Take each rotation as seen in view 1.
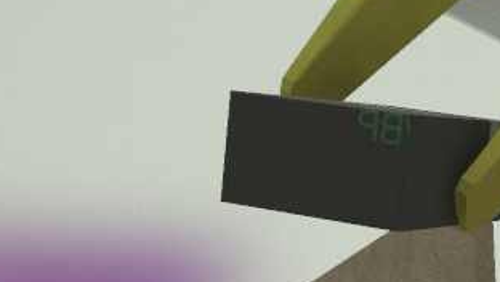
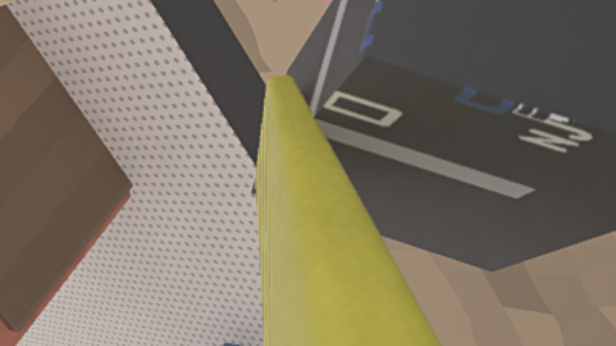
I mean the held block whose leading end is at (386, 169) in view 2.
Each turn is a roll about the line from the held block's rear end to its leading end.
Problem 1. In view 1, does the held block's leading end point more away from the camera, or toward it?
toward
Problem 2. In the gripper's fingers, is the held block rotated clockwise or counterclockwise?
counterclockwise
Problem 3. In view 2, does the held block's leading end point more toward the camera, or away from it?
away
